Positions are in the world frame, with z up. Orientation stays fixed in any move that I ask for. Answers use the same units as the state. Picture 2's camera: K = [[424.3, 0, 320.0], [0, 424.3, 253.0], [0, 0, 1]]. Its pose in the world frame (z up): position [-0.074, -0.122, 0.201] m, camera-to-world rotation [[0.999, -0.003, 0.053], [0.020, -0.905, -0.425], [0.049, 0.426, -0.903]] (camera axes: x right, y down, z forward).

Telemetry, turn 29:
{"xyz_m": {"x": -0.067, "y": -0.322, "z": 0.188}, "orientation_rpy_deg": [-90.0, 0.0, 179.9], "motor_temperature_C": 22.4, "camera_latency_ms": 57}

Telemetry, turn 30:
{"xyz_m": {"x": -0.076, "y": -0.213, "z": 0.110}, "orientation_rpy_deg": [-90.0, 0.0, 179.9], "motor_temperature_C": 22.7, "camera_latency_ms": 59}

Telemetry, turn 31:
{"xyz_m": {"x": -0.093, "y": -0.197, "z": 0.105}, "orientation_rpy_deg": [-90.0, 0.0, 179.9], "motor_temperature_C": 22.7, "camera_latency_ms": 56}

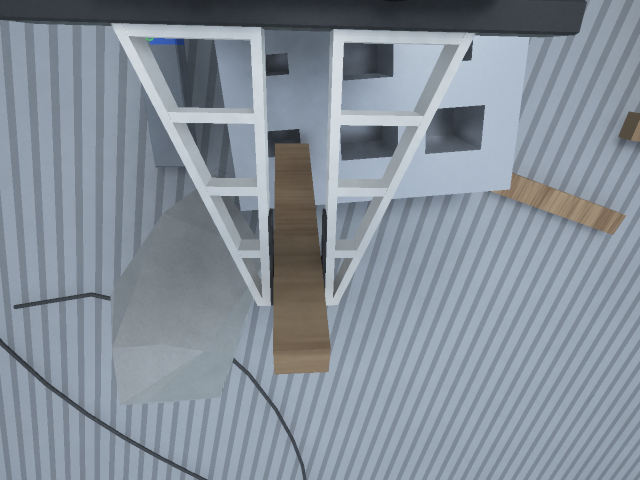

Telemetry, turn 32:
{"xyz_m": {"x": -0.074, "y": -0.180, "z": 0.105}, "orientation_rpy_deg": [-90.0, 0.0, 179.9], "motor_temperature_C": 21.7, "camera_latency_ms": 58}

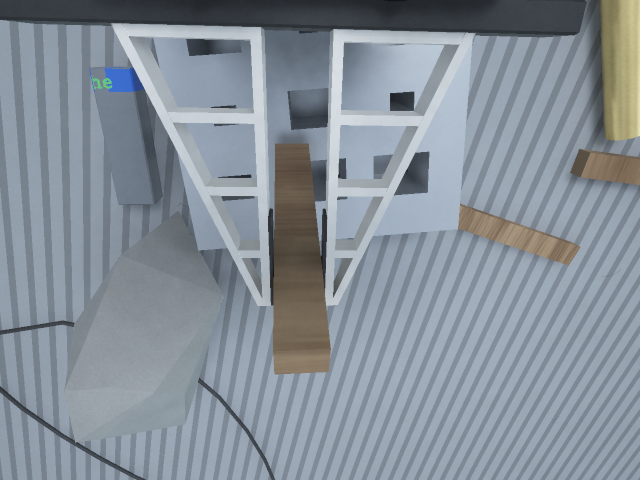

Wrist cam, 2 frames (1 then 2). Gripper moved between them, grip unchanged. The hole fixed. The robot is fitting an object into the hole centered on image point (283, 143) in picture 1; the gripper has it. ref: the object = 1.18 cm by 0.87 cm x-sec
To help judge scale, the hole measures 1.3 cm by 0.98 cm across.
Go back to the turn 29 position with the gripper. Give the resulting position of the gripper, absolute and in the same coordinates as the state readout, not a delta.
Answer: {"x": -0.067, "y": -0.322, "z": 0.188}
